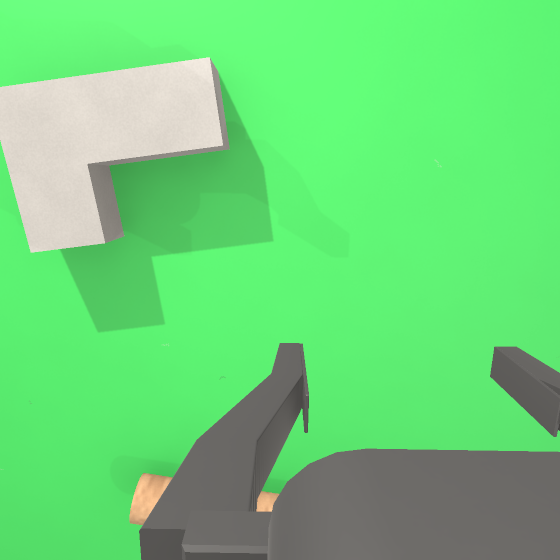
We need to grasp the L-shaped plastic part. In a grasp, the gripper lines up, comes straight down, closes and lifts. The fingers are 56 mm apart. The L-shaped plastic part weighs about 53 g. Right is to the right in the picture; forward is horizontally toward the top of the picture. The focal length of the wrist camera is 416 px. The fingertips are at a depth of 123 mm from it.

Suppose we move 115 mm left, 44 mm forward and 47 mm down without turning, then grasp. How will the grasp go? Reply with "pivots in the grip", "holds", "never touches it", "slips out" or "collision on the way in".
holds
